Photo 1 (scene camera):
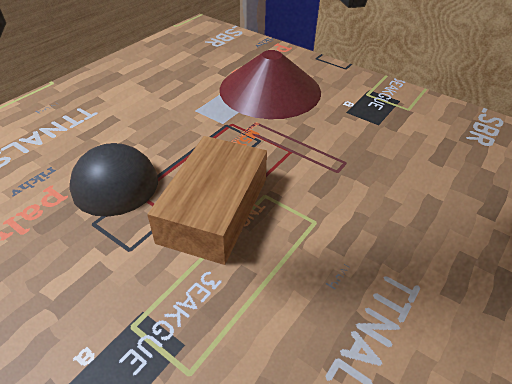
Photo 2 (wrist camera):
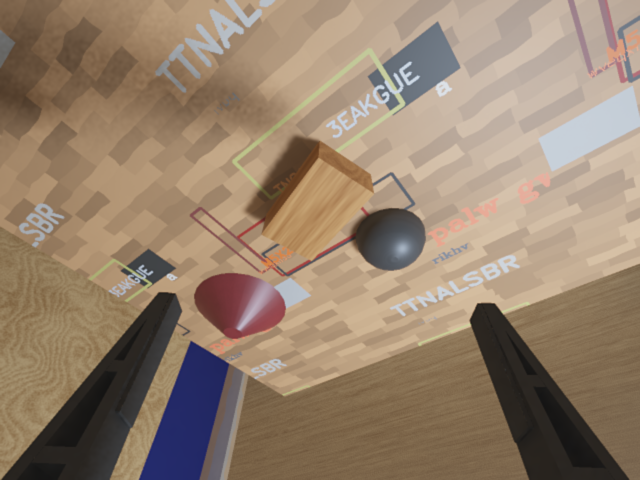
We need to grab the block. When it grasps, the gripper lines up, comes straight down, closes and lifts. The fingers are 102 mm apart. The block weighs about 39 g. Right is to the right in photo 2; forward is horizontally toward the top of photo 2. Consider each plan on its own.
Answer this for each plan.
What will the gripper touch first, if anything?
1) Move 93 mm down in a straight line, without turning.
Nothing
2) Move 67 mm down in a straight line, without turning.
Nothing
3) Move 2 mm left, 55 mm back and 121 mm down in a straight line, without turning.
The dome
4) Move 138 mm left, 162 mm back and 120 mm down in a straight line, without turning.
The plastic cone
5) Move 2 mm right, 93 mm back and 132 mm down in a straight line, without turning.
The dome
